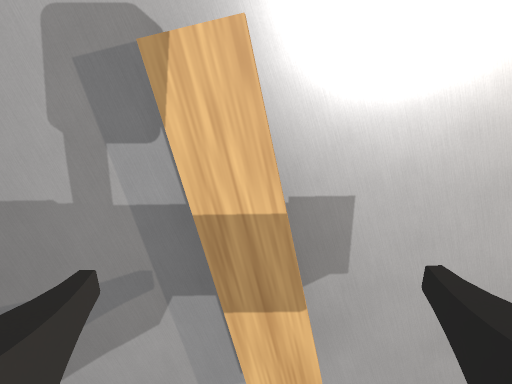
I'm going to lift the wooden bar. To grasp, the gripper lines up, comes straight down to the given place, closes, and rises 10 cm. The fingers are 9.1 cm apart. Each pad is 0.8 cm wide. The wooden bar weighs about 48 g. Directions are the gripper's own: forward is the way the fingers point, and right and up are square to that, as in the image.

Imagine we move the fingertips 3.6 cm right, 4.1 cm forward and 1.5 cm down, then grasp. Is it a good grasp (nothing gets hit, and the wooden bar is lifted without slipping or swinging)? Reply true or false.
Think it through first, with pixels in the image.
Open fingertips: (235, 247) and (467, 244)
Their height above the table: 1.2 cm
Way in: a finger hits the wooden bar at (235, 257).
Answer: false

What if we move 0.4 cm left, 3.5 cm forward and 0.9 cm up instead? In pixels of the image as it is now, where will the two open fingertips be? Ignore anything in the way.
(119, 199) and (376, 195)

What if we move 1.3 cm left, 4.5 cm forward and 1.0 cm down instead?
(113, 233) and (341, 230)

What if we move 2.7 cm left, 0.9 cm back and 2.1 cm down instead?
(1, 363) and (326, 359)

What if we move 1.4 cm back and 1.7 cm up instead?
(62, 256) and (458, 250)

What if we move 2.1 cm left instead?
(23, 281) and (347, 277)
